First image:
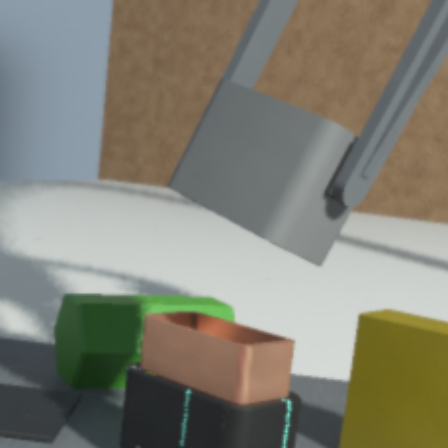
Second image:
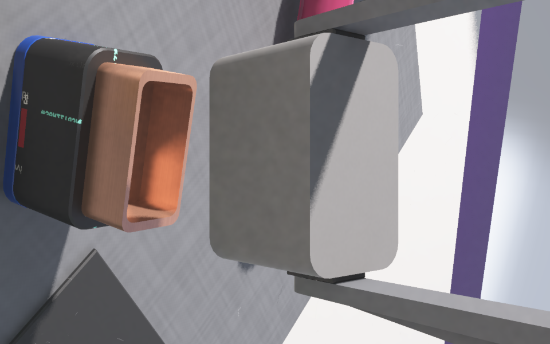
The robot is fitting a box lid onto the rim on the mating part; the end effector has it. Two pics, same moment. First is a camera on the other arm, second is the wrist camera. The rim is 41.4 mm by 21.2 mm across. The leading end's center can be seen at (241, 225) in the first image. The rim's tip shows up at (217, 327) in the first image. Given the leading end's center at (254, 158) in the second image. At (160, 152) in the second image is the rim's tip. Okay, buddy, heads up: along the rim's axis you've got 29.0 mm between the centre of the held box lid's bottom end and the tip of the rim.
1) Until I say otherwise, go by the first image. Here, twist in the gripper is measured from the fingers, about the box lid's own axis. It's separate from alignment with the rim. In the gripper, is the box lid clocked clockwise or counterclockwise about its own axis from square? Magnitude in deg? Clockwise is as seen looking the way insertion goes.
0.0°
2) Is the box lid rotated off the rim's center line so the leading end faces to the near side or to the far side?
Near side
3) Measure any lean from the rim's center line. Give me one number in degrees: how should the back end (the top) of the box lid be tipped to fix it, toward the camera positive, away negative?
+4.0°
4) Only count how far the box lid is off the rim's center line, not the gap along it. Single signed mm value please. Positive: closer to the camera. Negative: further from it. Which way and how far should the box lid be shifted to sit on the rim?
-3.3
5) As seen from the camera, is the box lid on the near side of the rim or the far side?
near
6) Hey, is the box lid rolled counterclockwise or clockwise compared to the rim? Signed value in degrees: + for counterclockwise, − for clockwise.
-0.8
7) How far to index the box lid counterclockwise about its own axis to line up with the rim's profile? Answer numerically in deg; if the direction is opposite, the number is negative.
0.8
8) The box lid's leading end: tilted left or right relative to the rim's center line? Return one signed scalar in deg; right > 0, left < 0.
-21.1
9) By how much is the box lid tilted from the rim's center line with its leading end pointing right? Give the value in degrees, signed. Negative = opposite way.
-21.1
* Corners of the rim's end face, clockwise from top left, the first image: (140, 314), (192, 310), (300, 341), (247, 347)
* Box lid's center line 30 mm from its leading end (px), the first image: (295, 123)
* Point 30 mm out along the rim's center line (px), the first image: (230, 219)
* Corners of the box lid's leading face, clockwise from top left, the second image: (208, 54), (294, 67), (294, 250), (208, 261)
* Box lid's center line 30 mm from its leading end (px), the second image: (348, 156)
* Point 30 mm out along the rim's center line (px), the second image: (254, 178)
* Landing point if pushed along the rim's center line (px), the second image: (163, 134)
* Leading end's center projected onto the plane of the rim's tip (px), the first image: (229, 331)
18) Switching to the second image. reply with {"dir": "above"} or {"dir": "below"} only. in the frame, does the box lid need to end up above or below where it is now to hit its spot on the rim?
{"dir": "below"}
